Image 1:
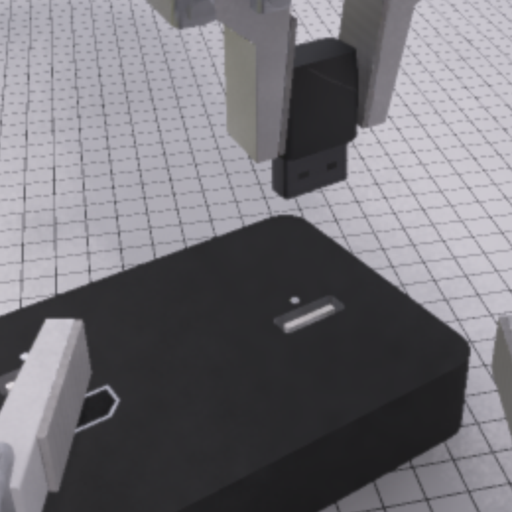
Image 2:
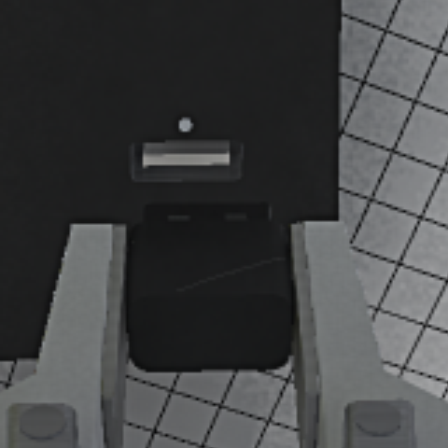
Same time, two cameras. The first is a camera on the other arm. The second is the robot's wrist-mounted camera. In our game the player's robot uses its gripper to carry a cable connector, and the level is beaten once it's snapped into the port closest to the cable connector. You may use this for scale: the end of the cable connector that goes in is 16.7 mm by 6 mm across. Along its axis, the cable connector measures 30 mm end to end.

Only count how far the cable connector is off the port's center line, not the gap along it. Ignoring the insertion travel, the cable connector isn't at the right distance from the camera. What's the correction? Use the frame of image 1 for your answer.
Bring it closer to the camera.

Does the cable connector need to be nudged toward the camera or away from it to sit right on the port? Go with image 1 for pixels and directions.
Toward it

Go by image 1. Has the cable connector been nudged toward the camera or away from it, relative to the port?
Away from it
